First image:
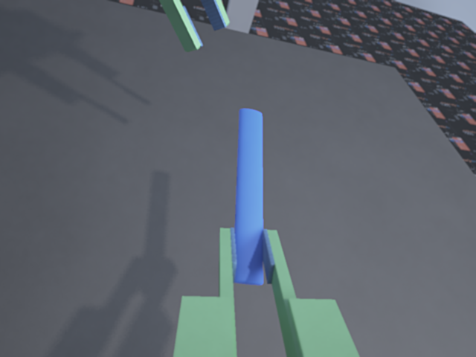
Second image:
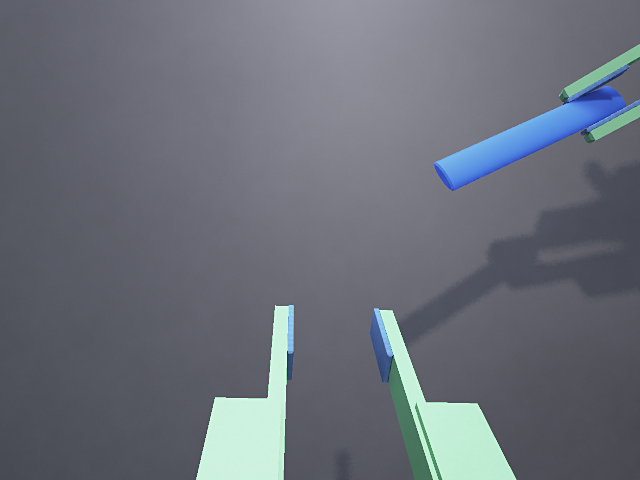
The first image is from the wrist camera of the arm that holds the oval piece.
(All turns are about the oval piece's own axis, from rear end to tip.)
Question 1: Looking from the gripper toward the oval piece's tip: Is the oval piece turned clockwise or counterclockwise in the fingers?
Clockwise

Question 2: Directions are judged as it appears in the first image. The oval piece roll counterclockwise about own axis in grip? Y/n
No

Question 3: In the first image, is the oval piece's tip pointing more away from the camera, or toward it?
Away

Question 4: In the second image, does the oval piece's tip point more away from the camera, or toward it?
Toward

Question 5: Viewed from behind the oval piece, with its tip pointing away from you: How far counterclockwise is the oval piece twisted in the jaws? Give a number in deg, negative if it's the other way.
-10

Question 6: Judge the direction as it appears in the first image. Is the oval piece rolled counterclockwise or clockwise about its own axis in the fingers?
Clockwise
